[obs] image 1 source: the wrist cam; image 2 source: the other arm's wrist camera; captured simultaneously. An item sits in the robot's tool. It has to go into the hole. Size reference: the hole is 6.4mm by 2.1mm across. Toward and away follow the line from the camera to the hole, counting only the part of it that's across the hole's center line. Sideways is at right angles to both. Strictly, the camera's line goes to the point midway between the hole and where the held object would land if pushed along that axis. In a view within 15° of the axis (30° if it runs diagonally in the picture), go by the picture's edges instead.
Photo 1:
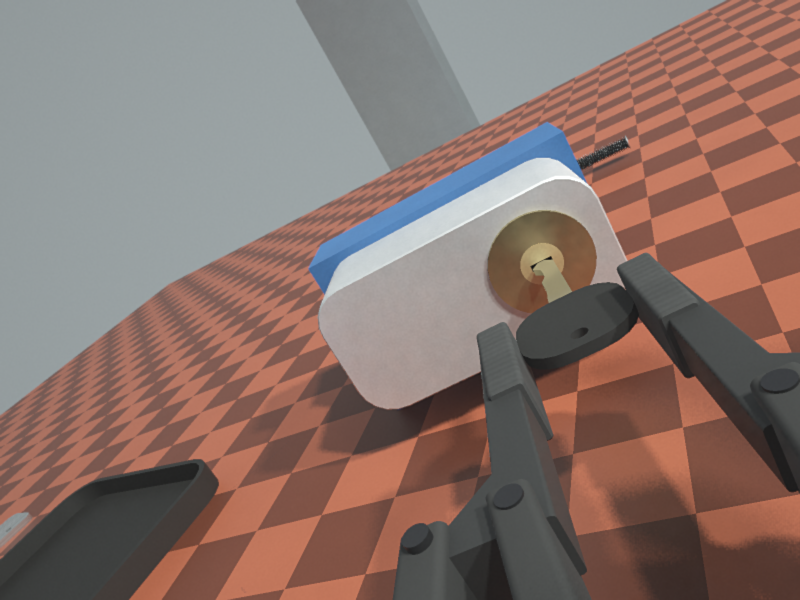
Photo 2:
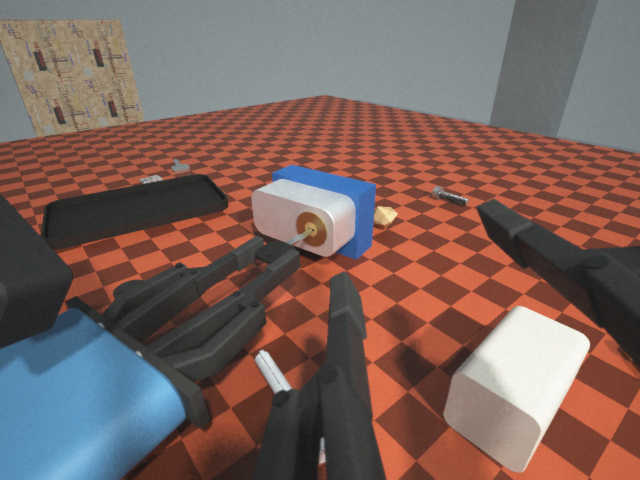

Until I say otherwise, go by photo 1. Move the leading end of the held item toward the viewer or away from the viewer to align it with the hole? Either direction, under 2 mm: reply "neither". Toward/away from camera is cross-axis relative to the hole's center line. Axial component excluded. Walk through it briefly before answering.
Photo 1: tip at (542, 264), hole at (542, 263)
Photo 2: tip at (310, 229), hole at (311, 229)
Let g be the gap along the axis, d the offset away from photo 1's camera, and s the offset to the right in photo 1
s ≈ 0.0 mm
In photo 1 it looks 0.1 mm out along the axis: 0.35 g + 0.94 d = 0.1
In photo 2 it looks 0.1 mm out along the axis: 0.71 g + 0.46 d - 0.53 s = 0.1
Solving: g = 0.1 mm, d = 0.1 mm
Final answer: neither

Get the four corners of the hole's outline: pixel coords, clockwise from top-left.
(530, 266), (551, 255), (554, 261), (533, 272)

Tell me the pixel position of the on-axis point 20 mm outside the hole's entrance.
(555, 288)

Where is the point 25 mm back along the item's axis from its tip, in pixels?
(559, 295)

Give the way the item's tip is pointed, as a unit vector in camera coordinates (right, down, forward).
[0.03, -0.35, 0.94]

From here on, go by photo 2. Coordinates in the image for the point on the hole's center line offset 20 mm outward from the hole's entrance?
(295, 239)

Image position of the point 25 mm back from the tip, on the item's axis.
(291, 242)

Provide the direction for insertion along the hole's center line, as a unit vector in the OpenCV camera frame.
[0.58, -0.41, 0.70]

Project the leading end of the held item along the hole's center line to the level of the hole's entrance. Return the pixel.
(311, 229)

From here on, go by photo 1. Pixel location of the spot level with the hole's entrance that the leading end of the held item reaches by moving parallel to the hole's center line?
(542, 264)

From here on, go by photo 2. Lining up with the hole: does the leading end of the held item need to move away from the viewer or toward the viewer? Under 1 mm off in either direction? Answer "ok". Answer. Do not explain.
ok
